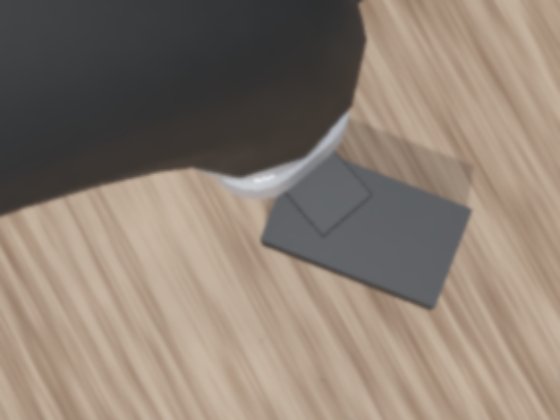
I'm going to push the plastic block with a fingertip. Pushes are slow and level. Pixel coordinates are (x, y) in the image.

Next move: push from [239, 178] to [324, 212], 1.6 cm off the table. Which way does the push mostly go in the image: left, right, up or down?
right

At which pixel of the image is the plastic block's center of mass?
[365, 227]

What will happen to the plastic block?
It slides along with almost no turn.
